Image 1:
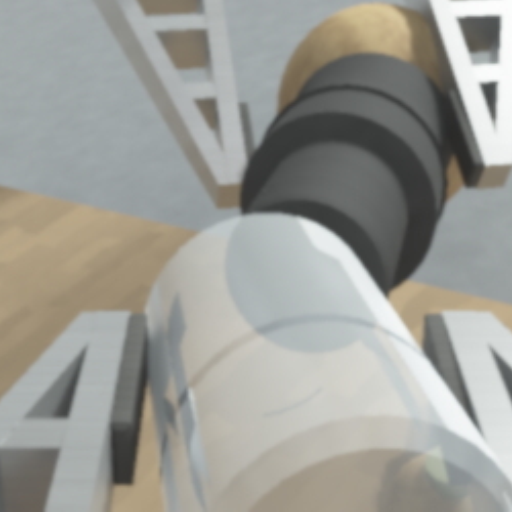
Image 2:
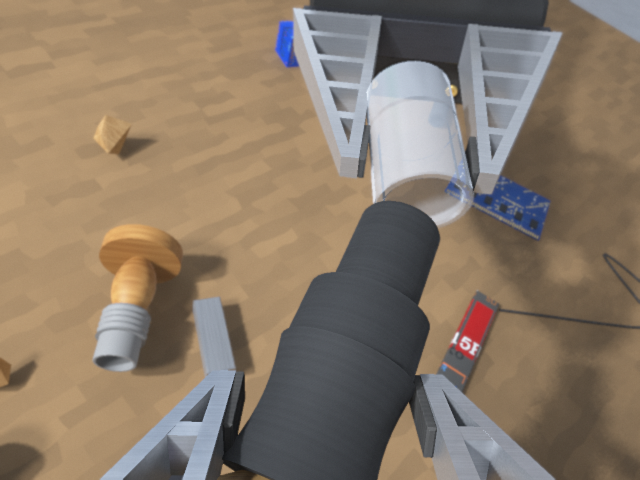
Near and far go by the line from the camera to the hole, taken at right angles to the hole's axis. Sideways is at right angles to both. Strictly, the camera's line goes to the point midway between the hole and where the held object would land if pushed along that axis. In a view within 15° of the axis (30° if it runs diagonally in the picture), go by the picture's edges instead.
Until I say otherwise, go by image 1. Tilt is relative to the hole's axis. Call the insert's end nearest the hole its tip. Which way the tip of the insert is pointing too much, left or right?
It points too much to the left.
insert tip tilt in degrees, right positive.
-21
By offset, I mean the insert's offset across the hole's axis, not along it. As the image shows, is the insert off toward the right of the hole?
Yes
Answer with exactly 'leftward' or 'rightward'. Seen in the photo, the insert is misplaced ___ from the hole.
rightward
